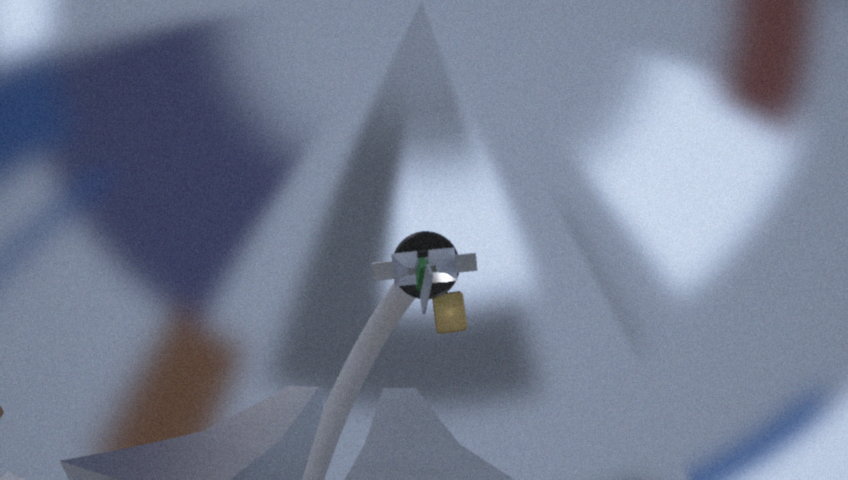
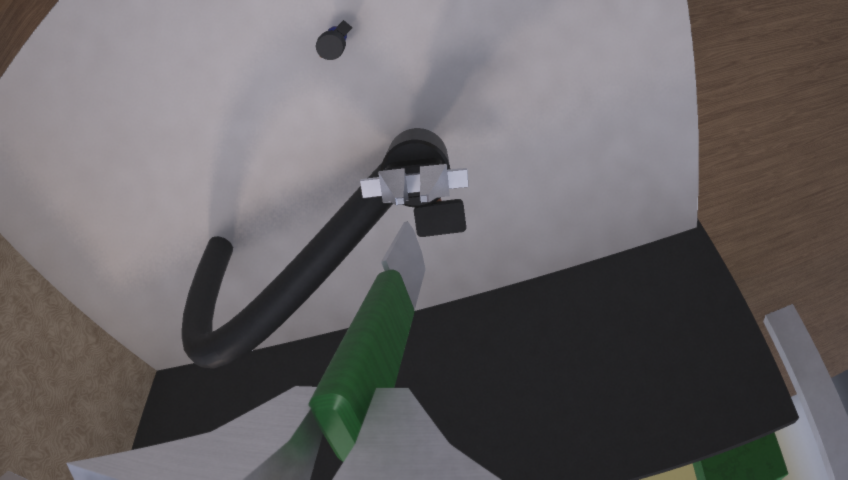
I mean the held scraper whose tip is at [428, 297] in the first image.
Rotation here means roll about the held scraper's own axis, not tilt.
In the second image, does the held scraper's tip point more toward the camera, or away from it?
Away
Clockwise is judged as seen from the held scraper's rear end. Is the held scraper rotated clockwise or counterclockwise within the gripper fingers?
Counterclockwise
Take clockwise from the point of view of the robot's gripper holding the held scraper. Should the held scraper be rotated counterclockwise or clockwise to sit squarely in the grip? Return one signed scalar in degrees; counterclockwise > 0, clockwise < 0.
-17
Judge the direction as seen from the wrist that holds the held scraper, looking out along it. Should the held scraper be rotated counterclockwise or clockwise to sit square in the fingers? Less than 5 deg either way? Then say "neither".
Clockwise
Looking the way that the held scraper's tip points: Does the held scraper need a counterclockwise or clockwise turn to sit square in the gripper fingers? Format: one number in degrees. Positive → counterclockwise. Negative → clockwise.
-17
